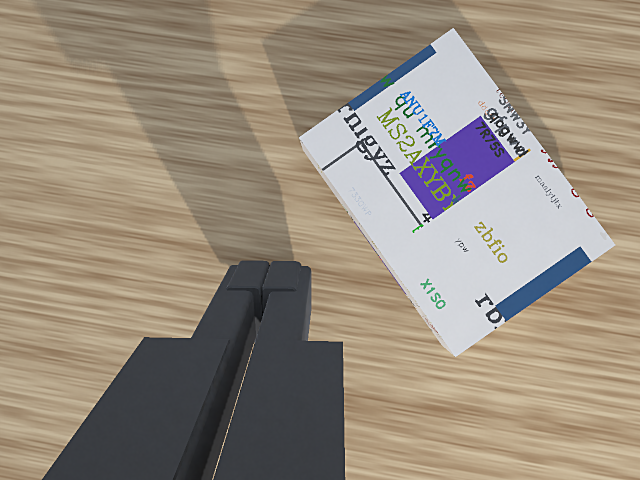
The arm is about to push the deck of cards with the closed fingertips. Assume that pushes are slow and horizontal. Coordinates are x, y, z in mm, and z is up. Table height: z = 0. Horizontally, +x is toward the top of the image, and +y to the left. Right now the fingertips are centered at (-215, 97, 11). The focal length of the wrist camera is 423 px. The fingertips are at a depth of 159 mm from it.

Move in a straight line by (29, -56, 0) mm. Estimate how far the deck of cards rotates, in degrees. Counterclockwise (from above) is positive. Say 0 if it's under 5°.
0

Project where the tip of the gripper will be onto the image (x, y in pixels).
(420, 210)

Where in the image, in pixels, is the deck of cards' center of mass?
(447, 194)

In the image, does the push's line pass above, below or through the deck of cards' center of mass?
Through it
